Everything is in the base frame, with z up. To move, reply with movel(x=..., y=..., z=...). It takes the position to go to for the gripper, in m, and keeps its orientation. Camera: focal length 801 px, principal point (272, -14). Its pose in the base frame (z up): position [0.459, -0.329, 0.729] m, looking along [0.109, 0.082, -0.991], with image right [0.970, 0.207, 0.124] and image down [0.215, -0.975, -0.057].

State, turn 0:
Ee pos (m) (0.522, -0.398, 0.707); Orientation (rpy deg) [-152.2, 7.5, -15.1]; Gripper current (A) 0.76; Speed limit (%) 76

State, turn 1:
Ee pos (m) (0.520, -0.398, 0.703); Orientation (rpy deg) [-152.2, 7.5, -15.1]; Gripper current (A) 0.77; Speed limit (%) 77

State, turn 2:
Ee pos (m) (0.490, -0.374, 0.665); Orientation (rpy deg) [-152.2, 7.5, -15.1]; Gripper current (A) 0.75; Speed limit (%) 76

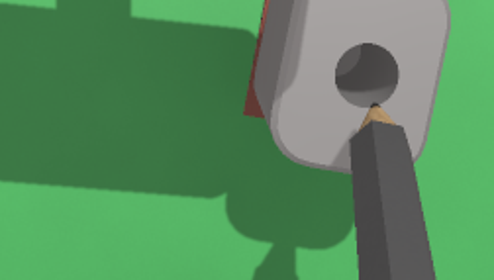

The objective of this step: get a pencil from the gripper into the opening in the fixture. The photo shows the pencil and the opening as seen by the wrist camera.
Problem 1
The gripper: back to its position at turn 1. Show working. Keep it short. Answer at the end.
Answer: Now at (0.490, -0.374, 0.665)
Move by (0.030, -0.024, 0.038)
x: 0.490 + 0.030 = 0.520
y: -0.374 - 0.024 = -0.398
z: 0.665 + 0.038 = 0.703
Answer: movel(x=0.520, y=-0.398, z=0.703)

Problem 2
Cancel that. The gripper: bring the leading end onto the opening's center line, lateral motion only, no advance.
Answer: movel(x=0.490, y=-0.370, z=0.665)

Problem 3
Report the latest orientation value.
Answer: [-152.2, 7.5, -15.1]

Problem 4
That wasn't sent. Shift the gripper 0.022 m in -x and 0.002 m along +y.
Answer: movel(x=0.468, y=-0.372, z=0.665)
